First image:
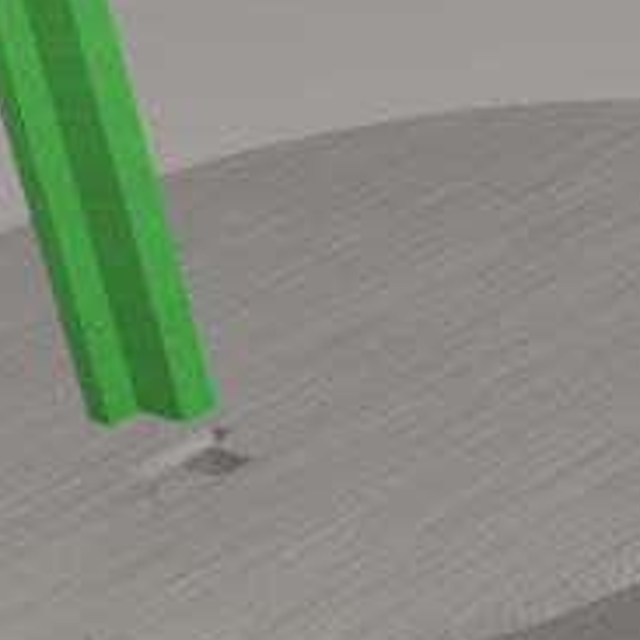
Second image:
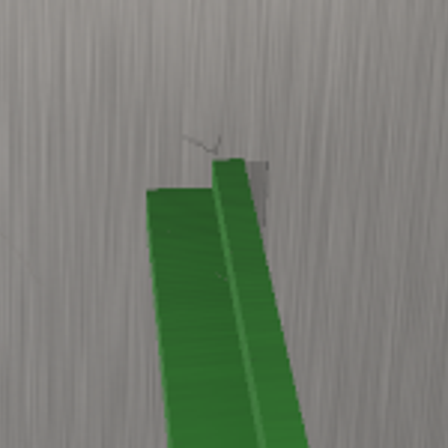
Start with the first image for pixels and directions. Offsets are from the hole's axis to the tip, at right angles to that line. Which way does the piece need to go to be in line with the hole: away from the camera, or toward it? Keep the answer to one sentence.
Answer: It needs to go away from the camera.

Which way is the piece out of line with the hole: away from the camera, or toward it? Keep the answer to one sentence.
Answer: It is out of line toward the camera.

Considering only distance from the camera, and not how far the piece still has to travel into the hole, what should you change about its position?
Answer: Move it farther from the camera

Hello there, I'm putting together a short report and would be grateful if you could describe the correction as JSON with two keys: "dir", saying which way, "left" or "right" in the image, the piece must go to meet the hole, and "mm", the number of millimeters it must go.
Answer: {"dir": "right", "mm": 1.6}
